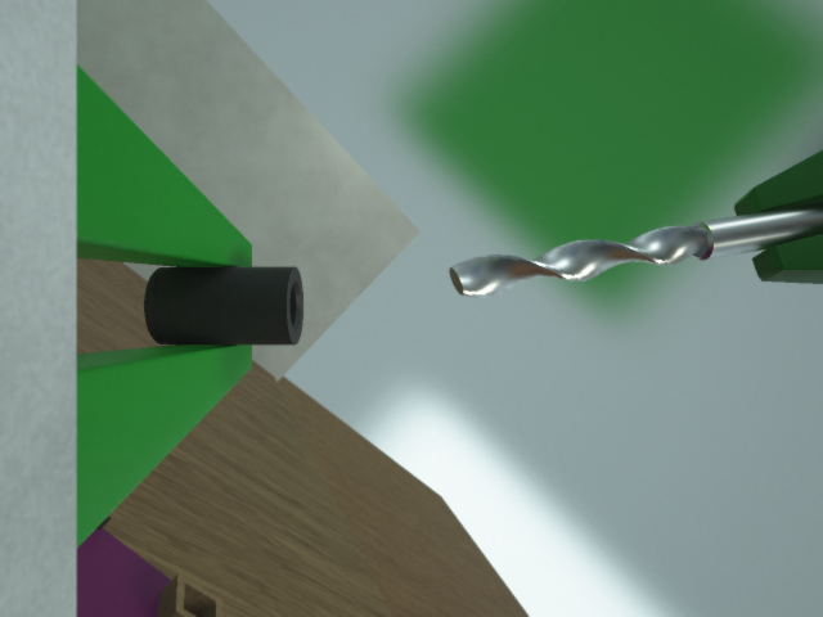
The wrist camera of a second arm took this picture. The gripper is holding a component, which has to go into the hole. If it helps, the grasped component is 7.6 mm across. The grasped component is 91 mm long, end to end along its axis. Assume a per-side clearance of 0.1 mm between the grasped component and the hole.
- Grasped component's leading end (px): (456, 281)
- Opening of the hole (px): (295, 305)
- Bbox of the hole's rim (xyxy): [290, 285, 300, 326]
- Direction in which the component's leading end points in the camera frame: [-0.96, 0.16, -0.23]
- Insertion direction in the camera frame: [-1.00, 0.00, 0.05]
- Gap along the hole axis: 30 mm
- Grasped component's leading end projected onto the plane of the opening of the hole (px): (290, 281)
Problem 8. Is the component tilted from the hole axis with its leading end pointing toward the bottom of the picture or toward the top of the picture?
Down
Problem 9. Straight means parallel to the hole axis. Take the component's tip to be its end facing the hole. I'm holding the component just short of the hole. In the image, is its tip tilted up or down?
Down
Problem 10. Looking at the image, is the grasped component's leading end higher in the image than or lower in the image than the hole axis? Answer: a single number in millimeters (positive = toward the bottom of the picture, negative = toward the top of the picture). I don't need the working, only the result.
-4
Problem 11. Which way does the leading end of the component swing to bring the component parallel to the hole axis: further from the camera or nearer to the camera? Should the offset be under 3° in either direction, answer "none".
Further
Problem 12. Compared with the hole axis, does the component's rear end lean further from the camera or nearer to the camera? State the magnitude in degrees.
Further, 16°
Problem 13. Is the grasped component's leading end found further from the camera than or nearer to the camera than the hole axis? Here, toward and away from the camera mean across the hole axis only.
Nearer
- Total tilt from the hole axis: 19°
